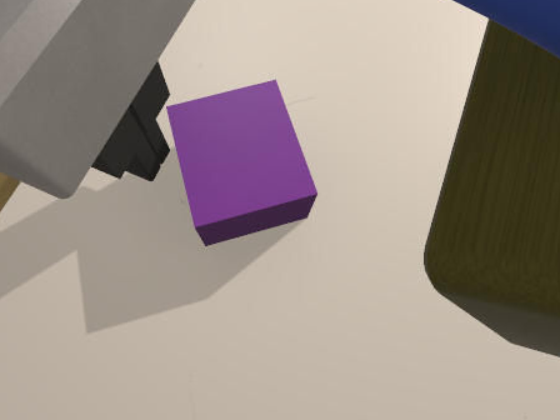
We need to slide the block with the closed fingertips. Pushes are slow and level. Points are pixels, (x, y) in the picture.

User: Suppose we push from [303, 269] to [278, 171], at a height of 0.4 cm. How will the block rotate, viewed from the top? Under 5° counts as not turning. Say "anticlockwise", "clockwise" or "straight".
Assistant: anticlockwise
